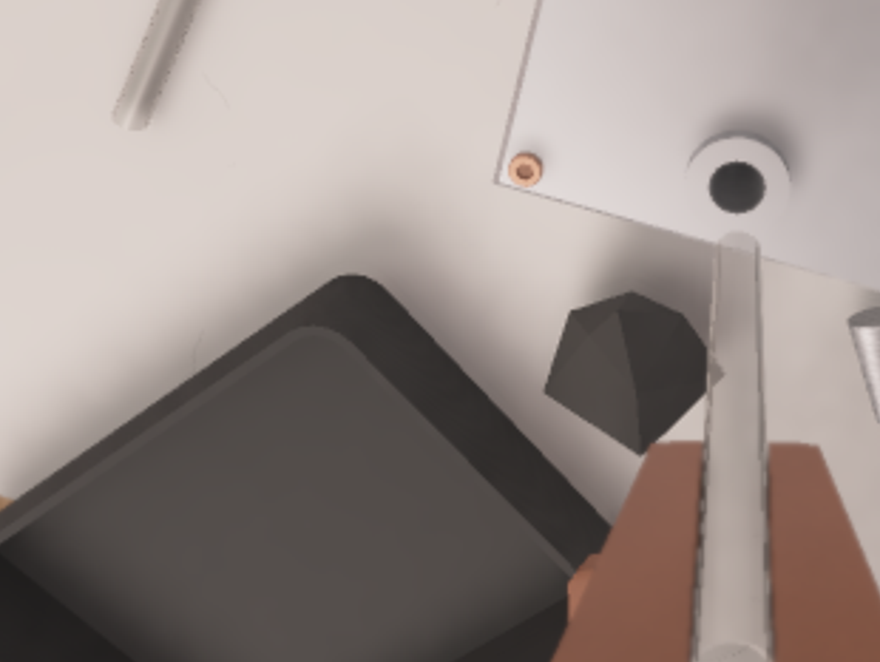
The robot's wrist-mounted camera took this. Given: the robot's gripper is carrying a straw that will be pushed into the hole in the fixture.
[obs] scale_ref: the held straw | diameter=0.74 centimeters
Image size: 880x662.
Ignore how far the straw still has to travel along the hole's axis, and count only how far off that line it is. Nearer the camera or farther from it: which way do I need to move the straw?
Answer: Nearer the camera.

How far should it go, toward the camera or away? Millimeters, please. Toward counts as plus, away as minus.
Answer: +3.6 mm

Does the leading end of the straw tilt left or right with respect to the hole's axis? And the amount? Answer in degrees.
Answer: 0°
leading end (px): (737, 251)
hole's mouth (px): (737, 187)
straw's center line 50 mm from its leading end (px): (735, 450)
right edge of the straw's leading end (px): (760, 252)
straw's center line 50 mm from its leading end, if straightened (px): (735, 450)
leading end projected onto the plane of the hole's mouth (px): (738, 206)
